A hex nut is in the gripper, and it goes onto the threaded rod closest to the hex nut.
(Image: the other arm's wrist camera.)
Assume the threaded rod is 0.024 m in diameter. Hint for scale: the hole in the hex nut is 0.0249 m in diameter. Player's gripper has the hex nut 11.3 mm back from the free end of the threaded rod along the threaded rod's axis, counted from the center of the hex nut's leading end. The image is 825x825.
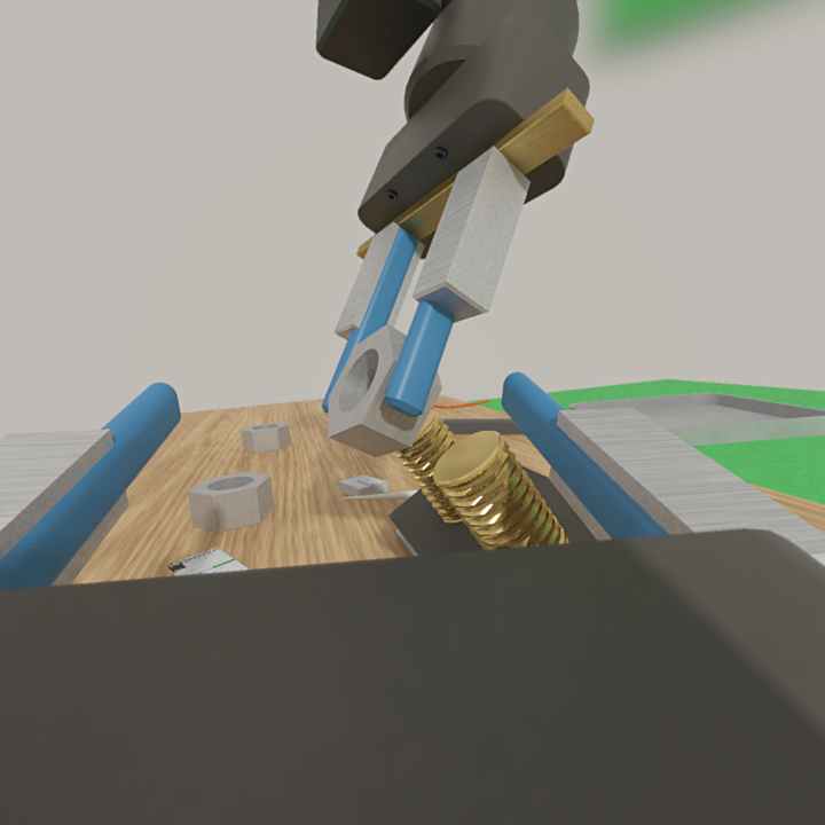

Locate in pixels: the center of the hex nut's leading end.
[404, 404]

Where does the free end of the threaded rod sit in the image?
[411, 427]

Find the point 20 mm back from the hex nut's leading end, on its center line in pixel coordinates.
[358, 381]

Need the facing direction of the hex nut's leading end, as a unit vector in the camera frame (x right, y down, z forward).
[0.78, 0.40, 0.48]

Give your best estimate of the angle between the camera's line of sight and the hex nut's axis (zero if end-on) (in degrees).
63°

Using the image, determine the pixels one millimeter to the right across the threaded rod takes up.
2.6

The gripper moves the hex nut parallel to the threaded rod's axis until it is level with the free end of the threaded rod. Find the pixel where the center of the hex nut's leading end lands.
[421, 428]

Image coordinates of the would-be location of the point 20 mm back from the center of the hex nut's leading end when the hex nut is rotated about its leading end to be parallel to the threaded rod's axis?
[372, 360]

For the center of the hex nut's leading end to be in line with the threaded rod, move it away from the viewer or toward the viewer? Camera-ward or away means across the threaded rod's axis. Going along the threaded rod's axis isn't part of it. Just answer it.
away

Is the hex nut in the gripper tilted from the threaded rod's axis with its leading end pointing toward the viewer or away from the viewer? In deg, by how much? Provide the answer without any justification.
away, 15°

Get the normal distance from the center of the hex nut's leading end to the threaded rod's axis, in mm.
7.8 mm
